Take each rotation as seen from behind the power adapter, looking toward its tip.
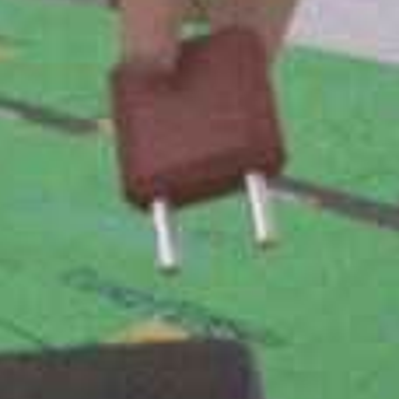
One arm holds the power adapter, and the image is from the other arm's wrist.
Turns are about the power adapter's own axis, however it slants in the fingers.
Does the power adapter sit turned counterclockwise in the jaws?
yes

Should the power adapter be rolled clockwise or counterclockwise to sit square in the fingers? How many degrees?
clockwise, 22 degrees

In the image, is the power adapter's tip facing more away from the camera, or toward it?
toward
